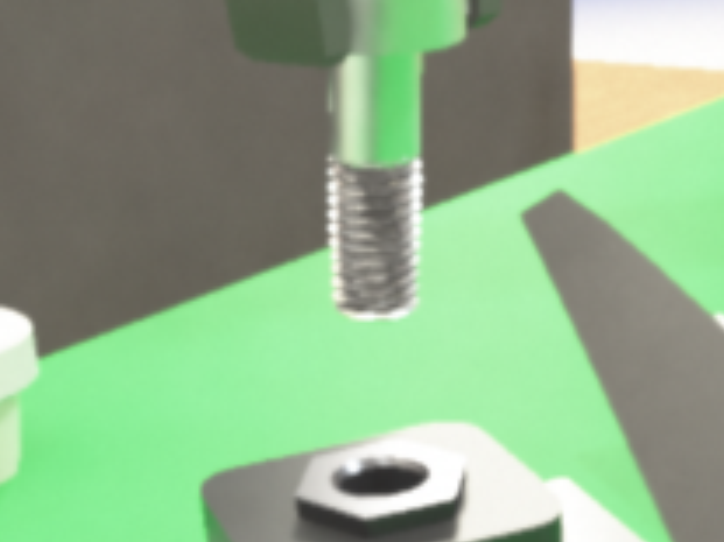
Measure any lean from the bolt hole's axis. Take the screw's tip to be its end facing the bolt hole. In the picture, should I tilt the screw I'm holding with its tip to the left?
No
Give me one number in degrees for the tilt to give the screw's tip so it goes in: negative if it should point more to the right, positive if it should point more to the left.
-4°
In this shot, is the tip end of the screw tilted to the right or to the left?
It's tilted to the left.
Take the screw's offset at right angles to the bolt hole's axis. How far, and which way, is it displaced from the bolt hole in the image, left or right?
1.1 mm right
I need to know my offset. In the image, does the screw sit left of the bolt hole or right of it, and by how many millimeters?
Right of it, 1.1 mm
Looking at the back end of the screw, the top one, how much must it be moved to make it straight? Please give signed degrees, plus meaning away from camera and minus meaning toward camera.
+3°
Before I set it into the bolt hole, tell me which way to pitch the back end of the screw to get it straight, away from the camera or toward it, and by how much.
Away from the camera by 3°
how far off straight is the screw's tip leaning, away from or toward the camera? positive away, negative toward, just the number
+3°
